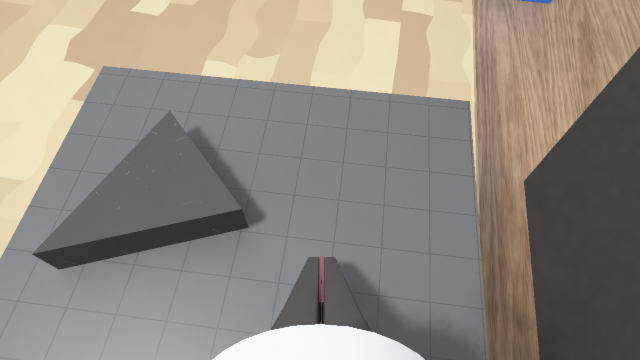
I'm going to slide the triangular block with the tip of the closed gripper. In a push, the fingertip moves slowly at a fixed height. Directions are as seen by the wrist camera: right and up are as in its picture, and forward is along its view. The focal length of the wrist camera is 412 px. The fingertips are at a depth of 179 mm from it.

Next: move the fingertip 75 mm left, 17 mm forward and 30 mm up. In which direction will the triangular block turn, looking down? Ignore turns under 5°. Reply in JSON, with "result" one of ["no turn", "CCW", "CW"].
{"result": "CCW"}
